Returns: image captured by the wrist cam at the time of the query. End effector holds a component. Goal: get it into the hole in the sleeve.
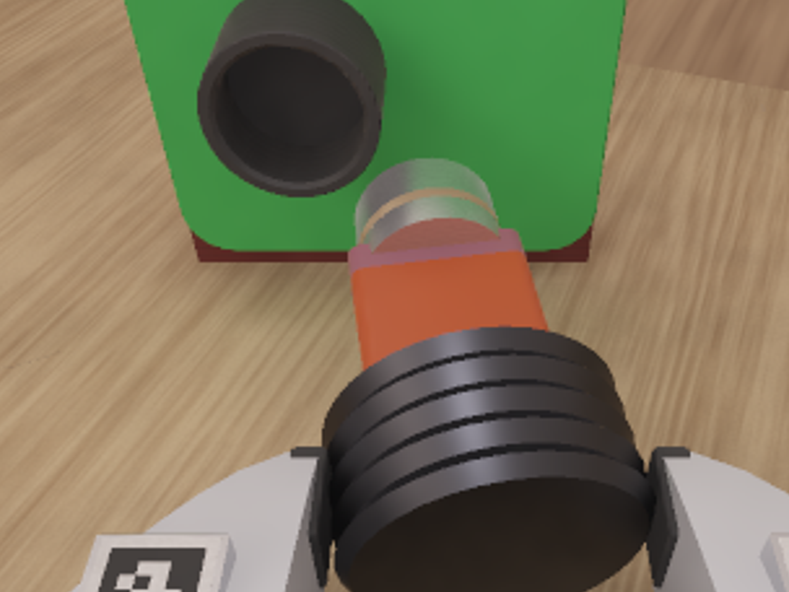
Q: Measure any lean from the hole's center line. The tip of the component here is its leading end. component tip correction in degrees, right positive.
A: 11
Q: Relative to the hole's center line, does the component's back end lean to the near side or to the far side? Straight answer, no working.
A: far side
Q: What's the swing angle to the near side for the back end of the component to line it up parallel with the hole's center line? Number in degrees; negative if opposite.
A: 4
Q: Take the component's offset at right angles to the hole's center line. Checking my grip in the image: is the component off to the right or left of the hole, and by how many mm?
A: Right, 29 mm
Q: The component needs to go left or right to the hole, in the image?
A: Left
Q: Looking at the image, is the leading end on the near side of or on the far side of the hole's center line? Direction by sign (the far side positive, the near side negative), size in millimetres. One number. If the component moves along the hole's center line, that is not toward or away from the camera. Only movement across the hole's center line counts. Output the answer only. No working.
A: 13
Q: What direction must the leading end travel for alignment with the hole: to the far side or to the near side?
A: near side
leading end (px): [422, 211]
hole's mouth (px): [289, 121]
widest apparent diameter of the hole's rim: 155 px
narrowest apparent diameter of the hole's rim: 130 px
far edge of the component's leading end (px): [411, 260]
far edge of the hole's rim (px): [285, 184]
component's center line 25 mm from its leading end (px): [441, 296]
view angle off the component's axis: 42 degrees
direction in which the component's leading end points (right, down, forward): [-0.17, -0.78, 0.60]
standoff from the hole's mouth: 4 mm
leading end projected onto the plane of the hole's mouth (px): [423, 200]
